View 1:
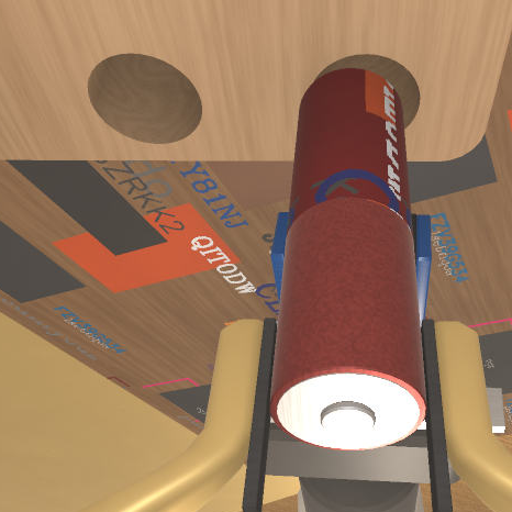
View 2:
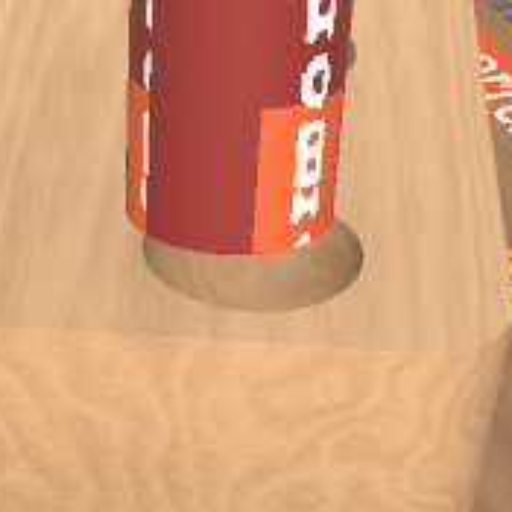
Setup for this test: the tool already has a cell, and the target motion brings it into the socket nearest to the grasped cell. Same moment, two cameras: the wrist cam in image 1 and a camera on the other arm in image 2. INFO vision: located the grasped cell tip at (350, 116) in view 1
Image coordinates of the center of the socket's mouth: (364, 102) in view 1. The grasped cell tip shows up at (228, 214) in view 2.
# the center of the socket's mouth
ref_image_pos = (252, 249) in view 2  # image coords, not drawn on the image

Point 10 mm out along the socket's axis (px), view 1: (364, 137)
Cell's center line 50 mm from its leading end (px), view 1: (348, 301)
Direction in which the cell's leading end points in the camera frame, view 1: [0.02, -0.78, 0.63]
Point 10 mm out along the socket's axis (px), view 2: (260, 160)
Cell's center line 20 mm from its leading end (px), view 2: (240, 11)
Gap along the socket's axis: 3.8 mm
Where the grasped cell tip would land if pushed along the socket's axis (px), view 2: (226, 247)
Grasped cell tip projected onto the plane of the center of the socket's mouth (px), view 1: (350, 103)
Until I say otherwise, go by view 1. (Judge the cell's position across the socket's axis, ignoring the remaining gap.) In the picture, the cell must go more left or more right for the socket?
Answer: More right
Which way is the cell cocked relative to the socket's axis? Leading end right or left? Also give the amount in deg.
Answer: 0°
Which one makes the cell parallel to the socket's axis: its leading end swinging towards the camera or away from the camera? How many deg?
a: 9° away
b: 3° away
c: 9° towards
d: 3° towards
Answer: c
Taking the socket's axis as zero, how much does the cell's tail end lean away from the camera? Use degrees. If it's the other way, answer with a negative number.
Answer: -9
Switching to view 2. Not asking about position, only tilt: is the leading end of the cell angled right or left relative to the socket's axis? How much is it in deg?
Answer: Right, 1°
